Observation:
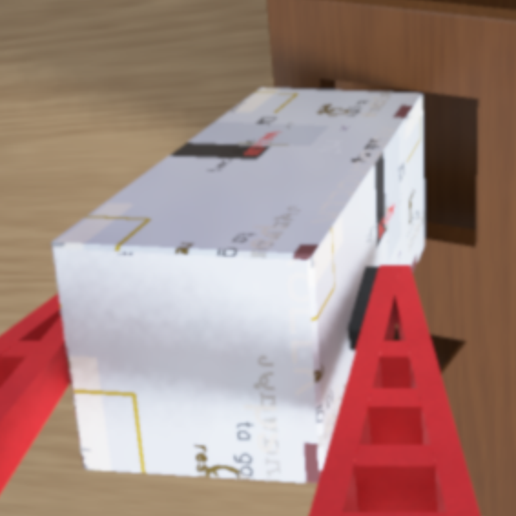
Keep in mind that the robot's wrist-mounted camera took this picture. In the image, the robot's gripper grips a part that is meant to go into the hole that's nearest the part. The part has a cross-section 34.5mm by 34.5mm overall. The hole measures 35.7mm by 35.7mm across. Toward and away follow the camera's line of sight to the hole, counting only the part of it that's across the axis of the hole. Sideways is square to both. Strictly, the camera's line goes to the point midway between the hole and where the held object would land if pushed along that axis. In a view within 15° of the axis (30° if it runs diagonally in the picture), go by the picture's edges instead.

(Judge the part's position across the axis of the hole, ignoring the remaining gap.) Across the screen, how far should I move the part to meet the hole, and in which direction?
8.1 mm to the right
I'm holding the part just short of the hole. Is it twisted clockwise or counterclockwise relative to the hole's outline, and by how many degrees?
Counterclockwise, 2 degrees.
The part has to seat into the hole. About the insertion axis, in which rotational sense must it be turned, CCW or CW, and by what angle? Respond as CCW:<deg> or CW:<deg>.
CW:2
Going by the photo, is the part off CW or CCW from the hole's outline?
It's off 2° CCW.
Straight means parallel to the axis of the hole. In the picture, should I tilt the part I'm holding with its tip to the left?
No
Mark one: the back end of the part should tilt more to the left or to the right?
left
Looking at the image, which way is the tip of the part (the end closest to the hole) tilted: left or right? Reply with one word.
left
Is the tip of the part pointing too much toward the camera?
No
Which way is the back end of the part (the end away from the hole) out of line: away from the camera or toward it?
Toward it
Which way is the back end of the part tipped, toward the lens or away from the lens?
Toward the lens
